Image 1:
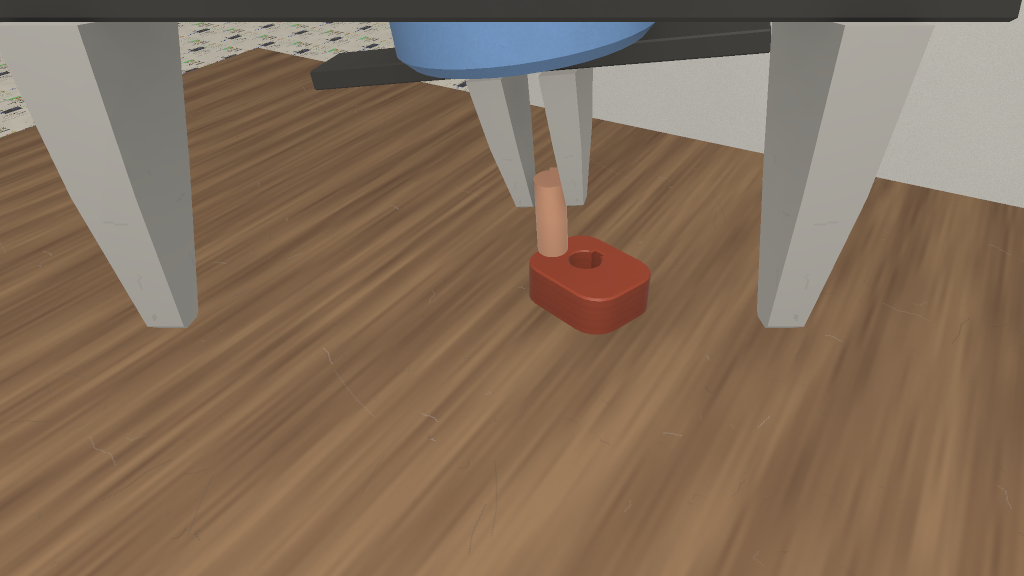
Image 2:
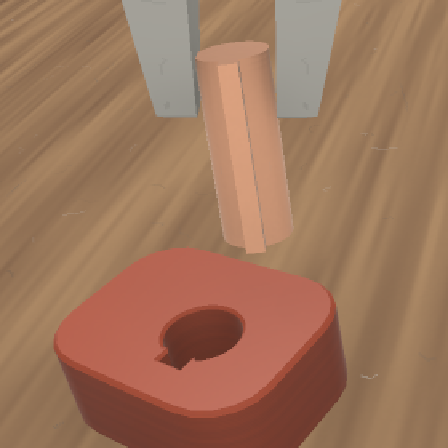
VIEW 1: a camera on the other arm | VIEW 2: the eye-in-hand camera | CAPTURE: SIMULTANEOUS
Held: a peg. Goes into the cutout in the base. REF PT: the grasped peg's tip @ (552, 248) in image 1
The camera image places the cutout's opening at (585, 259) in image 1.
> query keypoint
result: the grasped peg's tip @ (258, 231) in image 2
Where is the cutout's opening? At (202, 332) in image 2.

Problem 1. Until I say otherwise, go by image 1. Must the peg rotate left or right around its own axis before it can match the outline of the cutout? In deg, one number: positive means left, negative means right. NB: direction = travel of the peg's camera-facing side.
+34.2

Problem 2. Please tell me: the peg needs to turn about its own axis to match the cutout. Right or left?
left

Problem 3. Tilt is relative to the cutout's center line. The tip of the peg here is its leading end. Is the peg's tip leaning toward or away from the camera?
It's leaning away from the camera.

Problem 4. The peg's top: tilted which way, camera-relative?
Toward the camera.

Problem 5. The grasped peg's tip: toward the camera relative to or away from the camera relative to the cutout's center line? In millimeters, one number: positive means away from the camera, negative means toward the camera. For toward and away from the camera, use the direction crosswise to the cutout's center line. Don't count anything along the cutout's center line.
-8

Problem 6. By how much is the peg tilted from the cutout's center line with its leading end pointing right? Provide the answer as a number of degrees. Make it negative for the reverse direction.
+3.2

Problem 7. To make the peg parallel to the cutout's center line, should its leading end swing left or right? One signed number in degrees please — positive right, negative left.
-3.2
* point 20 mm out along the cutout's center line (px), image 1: (587, 208)
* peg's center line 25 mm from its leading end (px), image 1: (549, 183)
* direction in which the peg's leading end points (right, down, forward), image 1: [0.06, 0.76, 0.64]
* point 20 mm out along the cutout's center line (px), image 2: (169, 212)
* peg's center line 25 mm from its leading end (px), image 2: (233, 64)
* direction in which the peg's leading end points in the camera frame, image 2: [0.12, 0.95, 0.28]
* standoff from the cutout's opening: 9 mm
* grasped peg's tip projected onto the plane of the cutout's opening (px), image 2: (269, 282)
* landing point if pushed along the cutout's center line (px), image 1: (552, 271)

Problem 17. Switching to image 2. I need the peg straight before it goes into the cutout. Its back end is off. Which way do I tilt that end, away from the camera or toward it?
Toward the camera.

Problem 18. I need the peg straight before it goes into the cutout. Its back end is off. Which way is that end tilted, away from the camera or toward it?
Away from the camera.

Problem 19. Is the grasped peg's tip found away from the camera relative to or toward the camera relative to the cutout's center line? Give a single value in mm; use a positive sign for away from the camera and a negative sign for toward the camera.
+8

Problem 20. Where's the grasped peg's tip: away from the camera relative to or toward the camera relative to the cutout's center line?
away
